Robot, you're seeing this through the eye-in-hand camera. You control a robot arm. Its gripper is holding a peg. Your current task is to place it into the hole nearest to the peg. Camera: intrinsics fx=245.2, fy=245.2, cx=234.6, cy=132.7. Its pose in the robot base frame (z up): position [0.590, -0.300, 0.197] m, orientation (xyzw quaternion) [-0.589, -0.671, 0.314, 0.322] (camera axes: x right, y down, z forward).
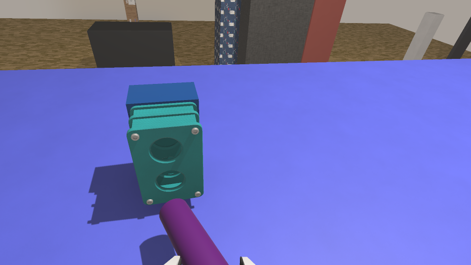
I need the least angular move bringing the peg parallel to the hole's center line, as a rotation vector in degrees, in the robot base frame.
[-5, 13, -17]

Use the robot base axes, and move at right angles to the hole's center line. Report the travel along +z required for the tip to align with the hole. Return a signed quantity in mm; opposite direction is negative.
5.2

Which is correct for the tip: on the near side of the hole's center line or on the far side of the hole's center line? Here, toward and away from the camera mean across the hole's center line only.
far side

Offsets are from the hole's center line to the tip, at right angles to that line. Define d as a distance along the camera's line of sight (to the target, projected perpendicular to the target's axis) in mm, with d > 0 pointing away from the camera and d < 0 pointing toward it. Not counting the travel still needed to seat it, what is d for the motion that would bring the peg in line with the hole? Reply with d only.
-5.2

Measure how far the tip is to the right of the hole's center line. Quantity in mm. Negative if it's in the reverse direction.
0.2

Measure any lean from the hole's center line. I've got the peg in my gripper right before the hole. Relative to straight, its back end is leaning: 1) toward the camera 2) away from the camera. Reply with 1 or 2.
1

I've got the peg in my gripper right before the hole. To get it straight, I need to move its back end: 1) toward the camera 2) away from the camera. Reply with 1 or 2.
2

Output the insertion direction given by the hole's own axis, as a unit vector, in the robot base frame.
[-0.94, -0.35, 0.00]

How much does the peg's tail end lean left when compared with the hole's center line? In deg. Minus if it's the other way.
-16

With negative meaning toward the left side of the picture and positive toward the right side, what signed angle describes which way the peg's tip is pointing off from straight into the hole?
-16°
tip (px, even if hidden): [172, 209]
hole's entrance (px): [170, 181]
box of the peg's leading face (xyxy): [160, 199, 184, 220]
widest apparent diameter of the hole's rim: 28 px
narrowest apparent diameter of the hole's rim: 19 px
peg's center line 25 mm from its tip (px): [185, 230]
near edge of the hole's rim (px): [170, 171]
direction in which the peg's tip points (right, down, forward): [-0.53, -0.33, 0.78]
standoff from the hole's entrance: 24.3 mm
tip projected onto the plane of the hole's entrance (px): [171, 185]
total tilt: 22°
